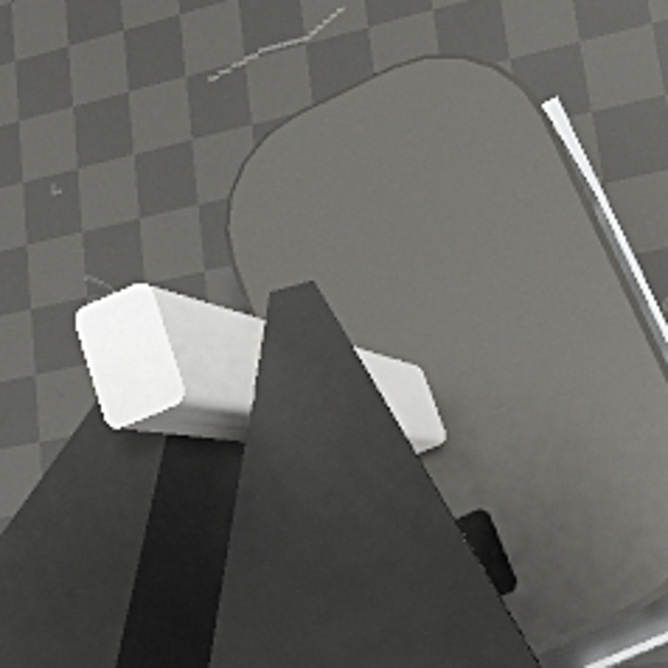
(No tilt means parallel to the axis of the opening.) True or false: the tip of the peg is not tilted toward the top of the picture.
False
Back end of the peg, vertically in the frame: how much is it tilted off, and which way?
6°, down
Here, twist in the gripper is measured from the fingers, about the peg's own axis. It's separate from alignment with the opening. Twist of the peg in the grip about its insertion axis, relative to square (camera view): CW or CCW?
CCW
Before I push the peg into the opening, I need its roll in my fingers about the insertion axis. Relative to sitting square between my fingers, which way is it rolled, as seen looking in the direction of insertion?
Counterclockwise
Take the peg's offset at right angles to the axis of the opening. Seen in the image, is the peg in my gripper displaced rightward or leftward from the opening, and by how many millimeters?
Leftward, 4.2 mm
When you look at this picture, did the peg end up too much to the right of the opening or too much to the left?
left
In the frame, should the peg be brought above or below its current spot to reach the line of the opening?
Below
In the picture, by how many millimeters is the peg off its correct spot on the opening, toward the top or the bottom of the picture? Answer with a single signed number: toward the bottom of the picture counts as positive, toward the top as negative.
-12.3 mm
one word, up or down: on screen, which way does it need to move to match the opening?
down
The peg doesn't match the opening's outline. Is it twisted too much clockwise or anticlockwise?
clockwise
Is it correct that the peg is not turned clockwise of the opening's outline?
No
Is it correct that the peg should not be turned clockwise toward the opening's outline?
Yes
